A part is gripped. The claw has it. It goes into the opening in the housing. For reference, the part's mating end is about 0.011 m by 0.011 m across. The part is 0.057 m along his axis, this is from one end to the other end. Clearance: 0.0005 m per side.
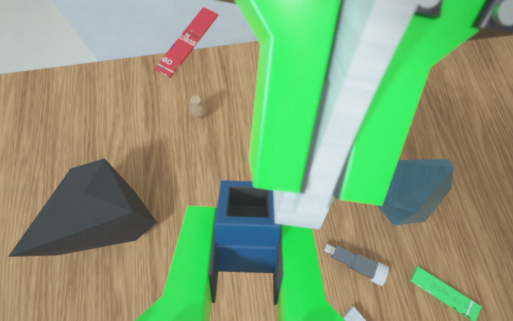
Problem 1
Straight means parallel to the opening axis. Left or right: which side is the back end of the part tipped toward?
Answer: Right
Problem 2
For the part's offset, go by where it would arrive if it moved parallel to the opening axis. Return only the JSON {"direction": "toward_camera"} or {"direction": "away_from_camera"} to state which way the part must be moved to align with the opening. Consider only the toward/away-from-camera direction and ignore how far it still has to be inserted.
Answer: {"direction": "away_from_camera"}
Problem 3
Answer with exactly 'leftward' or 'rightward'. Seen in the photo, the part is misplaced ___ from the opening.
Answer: rightward
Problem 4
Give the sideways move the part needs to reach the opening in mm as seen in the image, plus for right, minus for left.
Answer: -12.9 mm
